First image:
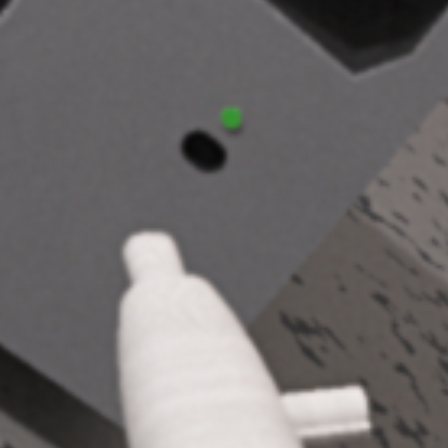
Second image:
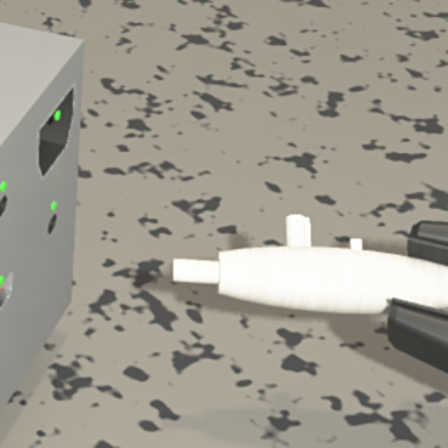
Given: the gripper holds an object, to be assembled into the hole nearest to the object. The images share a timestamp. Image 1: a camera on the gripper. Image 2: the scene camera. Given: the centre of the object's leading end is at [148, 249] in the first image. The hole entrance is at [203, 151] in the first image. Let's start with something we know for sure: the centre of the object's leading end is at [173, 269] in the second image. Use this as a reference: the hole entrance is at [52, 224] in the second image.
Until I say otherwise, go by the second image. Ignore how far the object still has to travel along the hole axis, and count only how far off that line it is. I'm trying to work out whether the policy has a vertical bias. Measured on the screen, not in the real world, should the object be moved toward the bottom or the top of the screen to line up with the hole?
Top
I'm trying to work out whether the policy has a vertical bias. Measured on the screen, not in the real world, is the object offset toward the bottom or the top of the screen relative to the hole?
Bottom
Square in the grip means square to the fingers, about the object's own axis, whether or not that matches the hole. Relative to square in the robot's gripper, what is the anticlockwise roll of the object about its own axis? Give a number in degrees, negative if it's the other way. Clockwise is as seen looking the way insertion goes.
-2
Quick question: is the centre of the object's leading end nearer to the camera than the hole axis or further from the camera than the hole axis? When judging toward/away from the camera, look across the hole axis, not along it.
Nearer
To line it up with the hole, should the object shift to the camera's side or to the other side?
the other side
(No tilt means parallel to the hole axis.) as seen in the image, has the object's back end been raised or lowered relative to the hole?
it's been raised.
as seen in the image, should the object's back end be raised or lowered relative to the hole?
it should be lowered.
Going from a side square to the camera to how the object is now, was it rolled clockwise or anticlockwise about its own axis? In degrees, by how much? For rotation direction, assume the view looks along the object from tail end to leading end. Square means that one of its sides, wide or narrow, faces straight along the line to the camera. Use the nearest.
Can't tell exactly from this view: probably between 32° clockwise and 2° clockwise. I'd look again from closer, or from another side.
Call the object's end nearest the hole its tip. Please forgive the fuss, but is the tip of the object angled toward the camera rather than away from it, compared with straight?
Yes
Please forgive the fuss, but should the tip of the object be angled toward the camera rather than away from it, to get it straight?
No
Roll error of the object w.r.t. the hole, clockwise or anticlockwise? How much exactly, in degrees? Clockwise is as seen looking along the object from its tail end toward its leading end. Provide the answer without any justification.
Anticlockwise, 36°
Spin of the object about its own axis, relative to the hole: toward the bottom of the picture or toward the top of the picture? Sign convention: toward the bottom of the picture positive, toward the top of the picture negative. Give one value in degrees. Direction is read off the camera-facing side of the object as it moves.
36
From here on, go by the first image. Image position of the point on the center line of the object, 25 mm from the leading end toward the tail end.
[208, 432]
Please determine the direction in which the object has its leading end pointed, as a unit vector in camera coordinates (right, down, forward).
[-0.29, -0.72, 0.63]
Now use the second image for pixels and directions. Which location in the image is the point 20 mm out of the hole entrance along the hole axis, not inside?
[142, 247]
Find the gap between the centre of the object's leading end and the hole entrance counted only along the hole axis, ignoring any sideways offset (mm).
27 mm
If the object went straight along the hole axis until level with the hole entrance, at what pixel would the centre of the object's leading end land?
[47, 236]
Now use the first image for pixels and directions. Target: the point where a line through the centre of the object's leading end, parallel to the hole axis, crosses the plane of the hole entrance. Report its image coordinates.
[175, 148]
